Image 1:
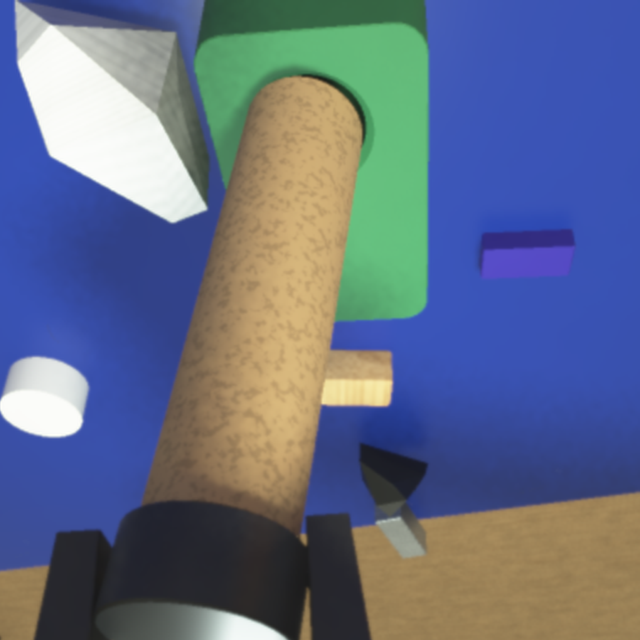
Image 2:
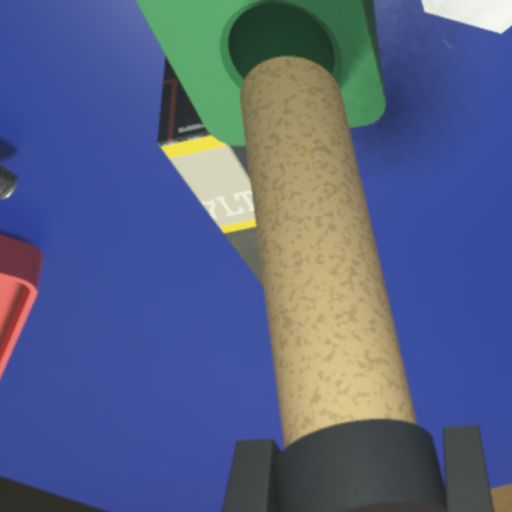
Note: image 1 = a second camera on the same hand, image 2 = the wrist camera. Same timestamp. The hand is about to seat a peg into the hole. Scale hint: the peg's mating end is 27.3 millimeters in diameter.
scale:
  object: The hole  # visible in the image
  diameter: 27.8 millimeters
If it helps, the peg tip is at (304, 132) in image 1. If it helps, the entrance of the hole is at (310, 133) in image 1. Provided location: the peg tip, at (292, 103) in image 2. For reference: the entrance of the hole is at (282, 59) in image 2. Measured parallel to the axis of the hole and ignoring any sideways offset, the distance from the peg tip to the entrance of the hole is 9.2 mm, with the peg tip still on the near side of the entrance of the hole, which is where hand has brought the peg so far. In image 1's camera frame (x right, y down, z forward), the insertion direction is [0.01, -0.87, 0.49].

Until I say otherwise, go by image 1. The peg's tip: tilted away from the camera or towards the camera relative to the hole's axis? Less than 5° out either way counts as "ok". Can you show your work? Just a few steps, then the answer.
If it were straight, the peg would be seen about 36° from end-on
It's seen about 37° from end-on
Its back end leans 37 - 36 = 1° away from the camera, so its tip points towards the camera
Final answer: ok

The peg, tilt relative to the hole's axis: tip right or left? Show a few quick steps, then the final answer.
Tip at (304, 132)
50 mm back along its center line: (270, 290)
If it were straight, that would be at (294, 290)
The difference has a component of 24.2 px left
At about 4.95 px/mm, that's 24.2 / 4.95 = 4.9 mm
Its back end leans asin(4.9 / 50) = 6° that way, so its tip points right
Final answer: Right

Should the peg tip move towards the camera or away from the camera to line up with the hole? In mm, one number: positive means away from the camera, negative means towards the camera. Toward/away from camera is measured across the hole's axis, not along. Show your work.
Image 1: tip at (304, 132), hole at (310, 133)
Image 2: tip at (292, 103), hole at (282, 59)
Let g be the gap along the axis, d the offset away from image 1's camera, and s the offset to the right in image 1
s ≈ -1.4 mm
In image 1 it looks 0.0 mm out along the axis: 0.58 g + 0.81 d = 0.0
In image 2 it looks 10.4 mm out along the axis: 0.58 g - 0.81 d + 0.11 s = 10.4
Solving: g = 9.1 mm, d = -6.5 mm
Final answer: +6.5

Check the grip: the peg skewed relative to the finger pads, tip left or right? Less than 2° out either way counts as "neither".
Right

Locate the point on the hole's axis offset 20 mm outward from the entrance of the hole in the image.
(307, 188)

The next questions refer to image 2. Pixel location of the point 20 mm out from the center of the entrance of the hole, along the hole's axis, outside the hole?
(283, 110)

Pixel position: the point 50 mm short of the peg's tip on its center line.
(317, 241)

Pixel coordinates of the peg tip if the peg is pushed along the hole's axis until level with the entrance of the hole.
(291, 81)

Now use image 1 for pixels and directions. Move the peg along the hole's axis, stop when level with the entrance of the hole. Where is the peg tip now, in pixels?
(305, 108)

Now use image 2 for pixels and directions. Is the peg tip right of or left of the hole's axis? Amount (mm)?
Right, 2.3 mm

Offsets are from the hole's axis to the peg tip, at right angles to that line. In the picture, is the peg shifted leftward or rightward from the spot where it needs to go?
It's shifted rightward.
